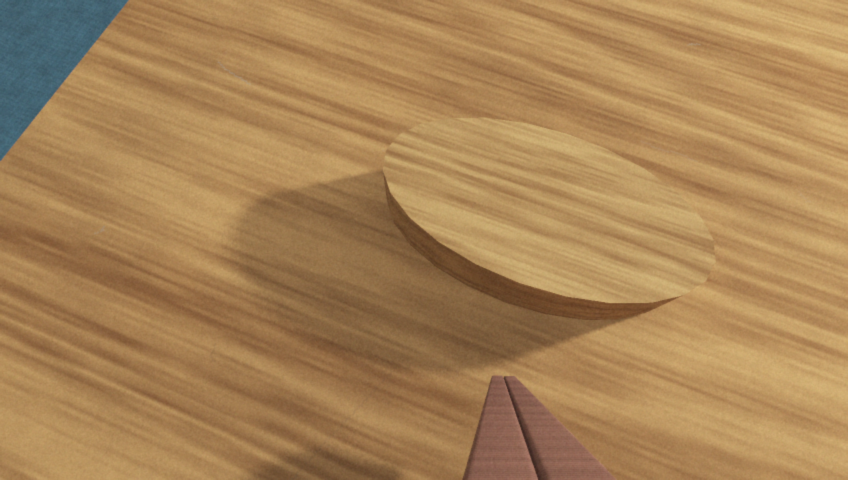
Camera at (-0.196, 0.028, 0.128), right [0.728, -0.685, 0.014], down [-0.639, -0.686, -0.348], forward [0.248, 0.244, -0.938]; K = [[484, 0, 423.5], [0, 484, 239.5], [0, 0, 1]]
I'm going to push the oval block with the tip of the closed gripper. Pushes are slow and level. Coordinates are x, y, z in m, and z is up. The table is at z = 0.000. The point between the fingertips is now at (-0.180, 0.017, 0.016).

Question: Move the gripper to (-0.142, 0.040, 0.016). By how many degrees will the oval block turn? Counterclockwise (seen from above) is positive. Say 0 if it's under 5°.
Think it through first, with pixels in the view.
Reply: The push goes from (500, 403) to (538, 224).
In the view, it goes mostly up.
The center of mass is at (535, 219). Projected to the push's height, it's at (540, 210).
The push's line passes through the center of mass.
Pushing up, through the center of mass, slides it with almost no turn.
Answer: 0
